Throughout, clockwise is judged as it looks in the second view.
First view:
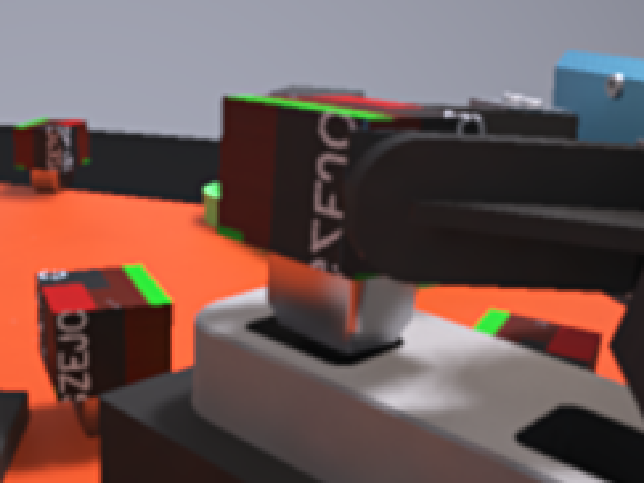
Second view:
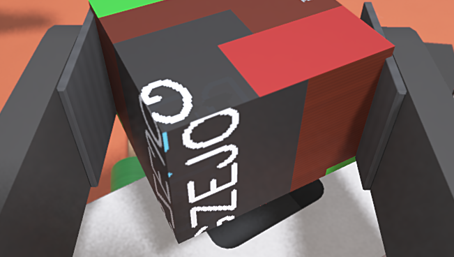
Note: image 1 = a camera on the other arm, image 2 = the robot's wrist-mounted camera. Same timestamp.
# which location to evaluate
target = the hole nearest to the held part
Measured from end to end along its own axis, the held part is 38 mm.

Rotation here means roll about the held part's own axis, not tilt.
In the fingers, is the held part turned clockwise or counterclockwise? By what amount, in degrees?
Counterclockwise, 28°
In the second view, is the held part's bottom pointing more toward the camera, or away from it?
Away
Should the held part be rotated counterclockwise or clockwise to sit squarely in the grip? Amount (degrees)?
Clockwise, 28°
